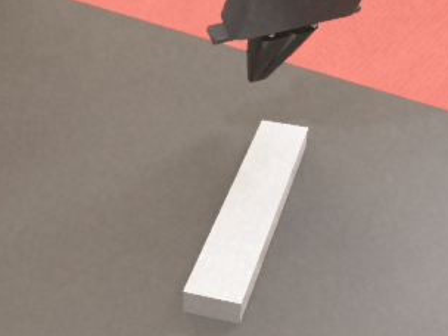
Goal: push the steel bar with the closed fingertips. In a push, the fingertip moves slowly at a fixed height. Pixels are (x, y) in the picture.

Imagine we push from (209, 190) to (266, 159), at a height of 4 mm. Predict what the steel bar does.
It slides, and turns clockwise by about 10° (seen from above).

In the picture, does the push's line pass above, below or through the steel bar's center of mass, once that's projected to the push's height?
Above it

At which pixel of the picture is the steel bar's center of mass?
(252, 209)

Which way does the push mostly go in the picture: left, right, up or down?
right
